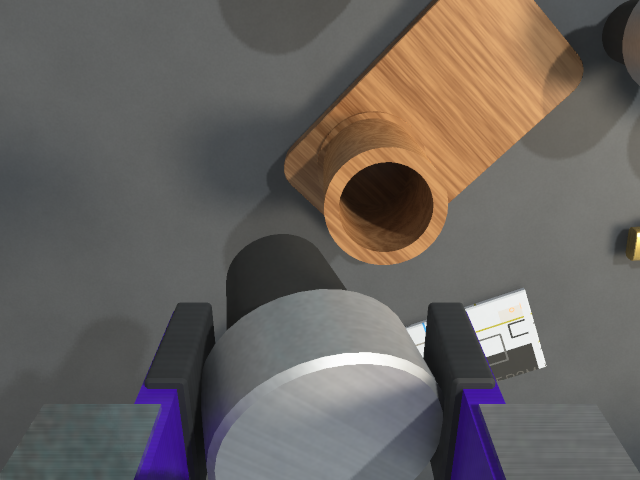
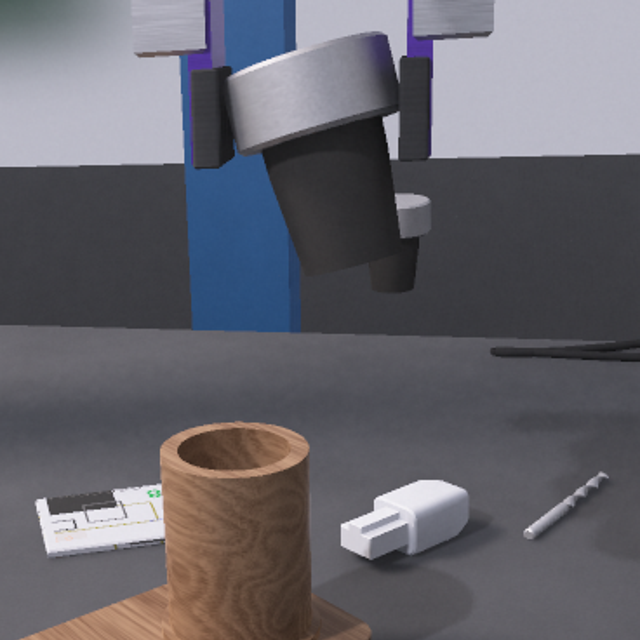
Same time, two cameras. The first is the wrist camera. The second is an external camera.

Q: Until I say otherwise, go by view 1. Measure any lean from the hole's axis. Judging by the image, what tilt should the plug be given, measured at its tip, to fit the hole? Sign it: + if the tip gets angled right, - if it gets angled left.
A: 13.1°

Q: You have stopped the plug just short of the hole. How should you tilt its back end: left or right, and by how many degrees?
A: Left, 13.1°
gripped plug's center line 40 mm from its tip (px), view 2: (306, 76)
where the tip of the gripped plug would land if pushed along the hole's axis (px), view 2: (353, 449)
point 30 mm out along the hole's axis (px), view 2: (229, 321)

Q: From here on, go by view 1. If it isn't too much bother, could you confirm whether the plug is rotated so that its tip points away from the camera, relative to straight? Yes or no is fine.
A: No

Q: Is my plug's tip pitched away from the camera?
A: No.
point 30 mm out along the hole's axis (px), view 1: (400, 251)
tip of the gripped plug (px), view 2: (353, 263)
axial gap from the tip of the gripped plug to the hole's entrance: 42.4 mm
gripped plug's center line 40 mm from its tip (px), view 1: (326, 431)
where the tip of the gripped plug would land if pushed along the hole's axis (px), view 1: (288, 210)
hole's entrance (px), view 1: (385, 208)
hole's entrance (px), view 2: (233, 448)
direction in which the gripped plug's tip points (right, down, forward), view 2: [0.27, 0.96, 0.12]
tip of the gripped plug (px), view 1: (277, 277)
